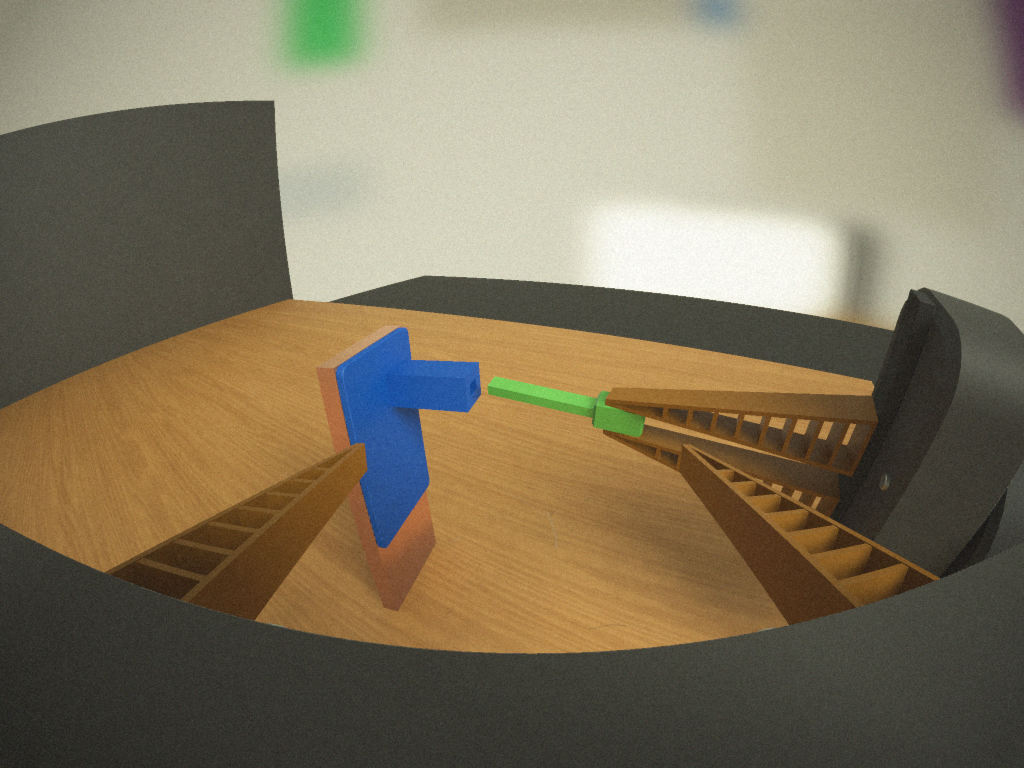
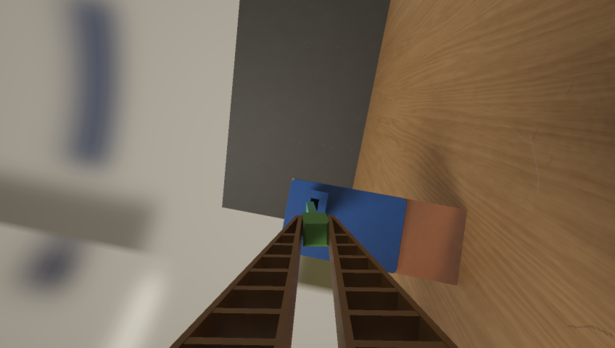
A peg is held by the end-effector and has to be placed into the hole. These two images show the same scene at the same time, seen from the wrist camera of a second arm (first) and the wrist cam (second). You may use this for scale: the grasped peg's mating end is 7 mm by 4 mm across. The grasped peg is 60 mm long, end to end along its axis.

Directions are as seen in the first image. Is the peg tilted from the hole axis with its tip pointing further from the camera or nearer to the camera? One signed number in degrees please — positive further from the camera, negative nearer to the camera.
4

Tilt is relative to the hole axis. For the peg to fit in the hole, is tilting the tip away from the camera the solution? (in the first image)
No

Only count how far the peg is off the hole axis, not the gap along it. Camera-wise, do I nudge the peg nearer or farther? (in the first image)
farther

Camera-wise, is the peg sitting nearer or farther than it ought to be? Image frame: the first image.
nearer

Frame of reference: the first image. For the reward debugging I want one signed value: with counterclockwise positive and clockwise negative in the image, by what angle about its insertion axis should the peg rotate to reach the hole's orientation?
-10°

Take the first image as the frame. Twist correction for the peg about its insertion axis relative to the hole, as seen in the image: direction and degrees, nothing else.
clockwise 10°

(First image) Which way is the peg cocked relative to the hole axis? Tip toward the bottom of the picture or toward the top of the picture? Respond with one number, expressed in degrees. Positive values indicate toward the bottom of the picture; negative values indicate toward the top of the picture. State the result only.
-9
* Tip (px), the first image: (491, 385)
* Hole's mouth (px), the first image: (473, 386)
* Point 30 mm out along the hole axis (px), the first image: (548, 390)
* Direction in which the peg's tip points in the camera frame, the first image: [-0.93, -0.20, 0.31]
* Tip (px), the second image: (309, 207)
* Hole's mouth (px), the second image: (314, 205)
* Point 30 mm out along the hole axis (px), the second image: (312, 205)
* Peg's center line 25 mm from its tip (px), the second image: (311, 216)
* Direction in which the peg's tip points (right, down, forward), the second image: [-0.03, -0.05, 1.00]
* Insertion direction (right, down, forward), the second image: [0.05, 0.10, 0.99]
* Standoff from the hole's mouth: 8 mm
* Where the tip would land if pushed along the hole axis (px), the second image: (310, 207)
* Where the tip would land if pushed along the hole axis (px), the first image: (471, 384)
